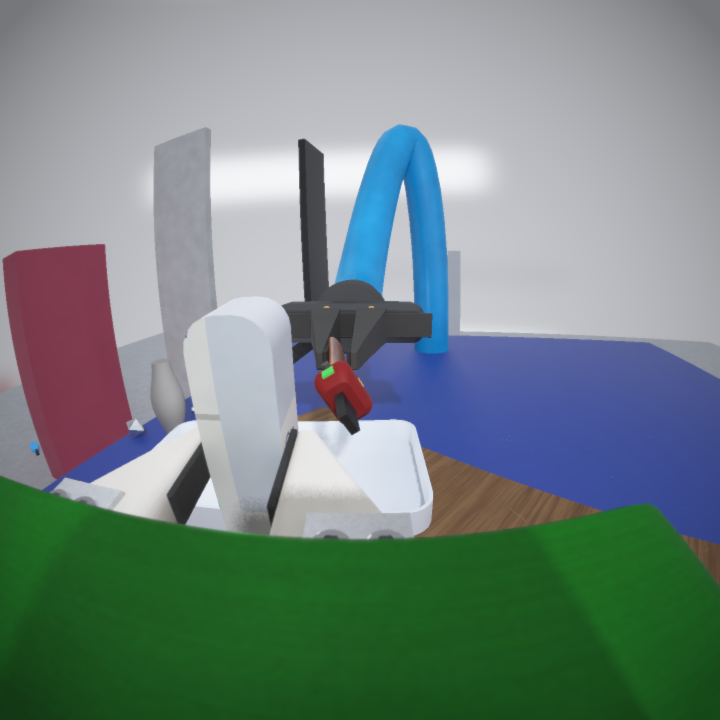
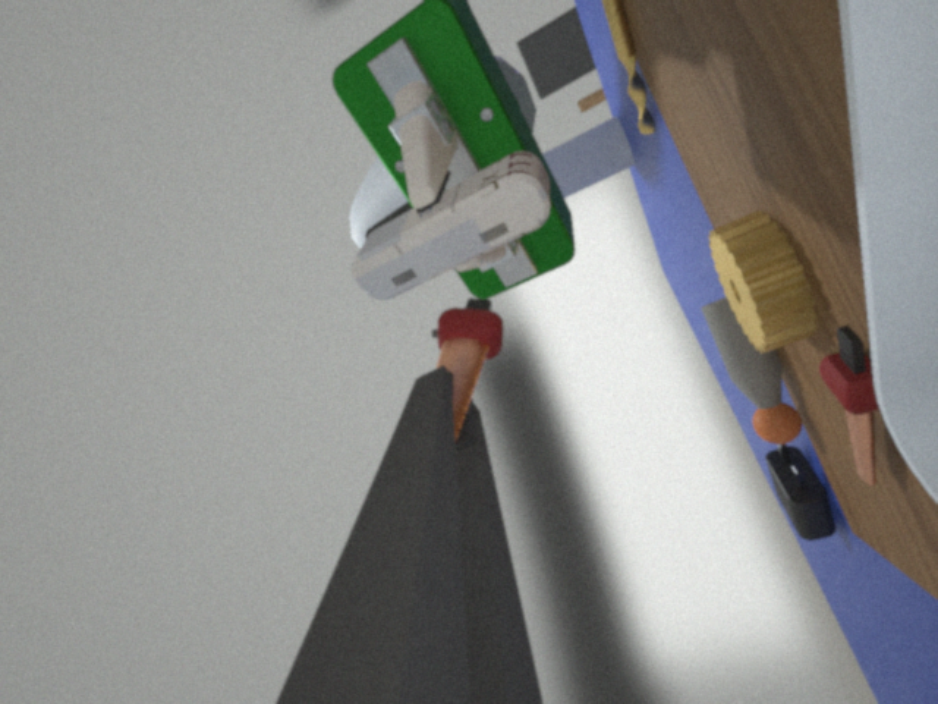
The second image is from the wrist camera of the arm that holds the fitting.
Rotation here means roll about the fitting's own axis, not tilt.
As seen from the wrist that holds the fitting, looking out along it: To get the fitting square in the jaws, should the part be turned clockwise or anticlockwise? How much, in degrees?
anticlockwise, 31°
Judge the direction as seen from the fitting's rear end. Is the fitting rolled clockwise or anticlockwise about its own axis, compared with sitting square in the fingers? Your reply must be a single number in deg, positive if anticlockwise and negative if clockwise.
-31
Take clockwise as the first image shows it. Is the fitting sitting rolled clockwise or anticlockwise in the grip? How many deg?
anticlockwise, 31°
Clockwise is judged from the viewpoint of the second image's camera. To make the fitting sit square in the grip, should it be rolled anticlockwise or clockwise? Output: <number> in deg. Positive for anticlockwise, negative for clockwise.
31
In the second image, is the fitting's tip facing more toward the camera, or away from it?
away
